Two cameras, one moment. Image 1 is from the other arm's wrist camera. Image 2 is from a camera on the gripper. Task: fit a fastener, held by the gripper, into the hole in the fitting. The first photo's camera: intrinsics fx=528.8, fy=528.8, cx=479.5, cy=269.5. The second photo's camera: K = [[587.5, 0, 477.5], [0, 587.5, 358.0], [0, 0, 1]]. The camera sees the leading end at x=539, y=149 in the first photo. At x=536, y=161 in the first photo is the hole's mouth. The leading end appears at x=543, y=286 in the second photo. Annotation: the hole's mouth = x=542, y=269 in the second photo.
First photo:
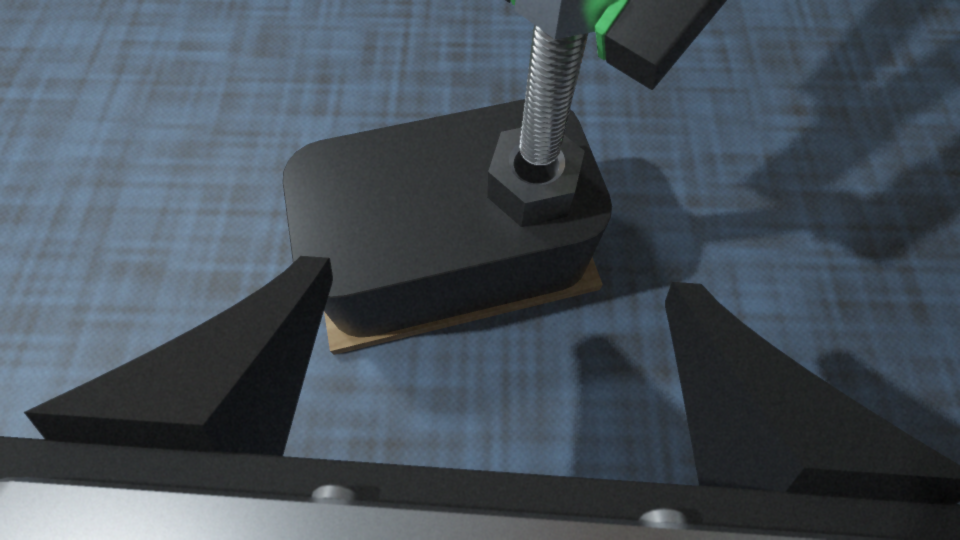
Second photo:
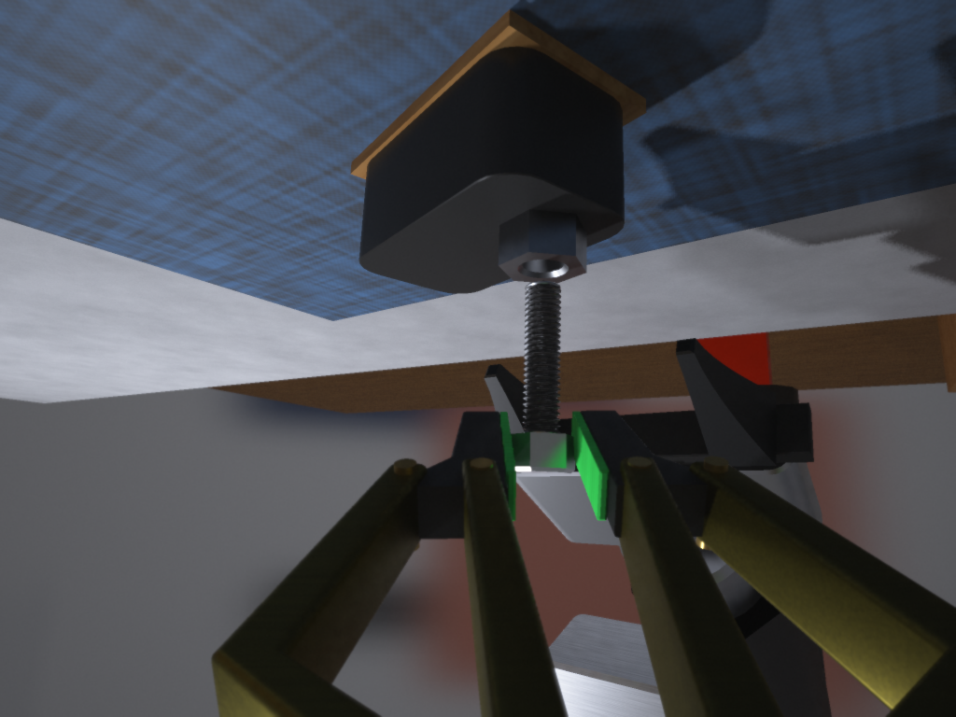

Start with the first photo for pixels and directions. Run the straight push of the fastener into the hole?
Yes. It's lined up and straight, so guide it straight in.
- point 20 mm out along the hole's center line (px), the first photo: x=546, y=105
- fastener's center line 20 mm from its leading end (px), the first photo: x=550, y=89
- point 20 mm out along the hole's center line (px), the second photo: x=542, y=339
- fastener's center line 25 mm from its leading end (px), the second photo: x=542, y=375
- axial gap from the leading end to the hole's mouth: 5.1 mm
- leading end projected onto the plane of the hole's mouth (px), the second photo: x=543, y=269
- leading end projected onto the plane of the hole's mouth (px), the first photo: x=537, y=161
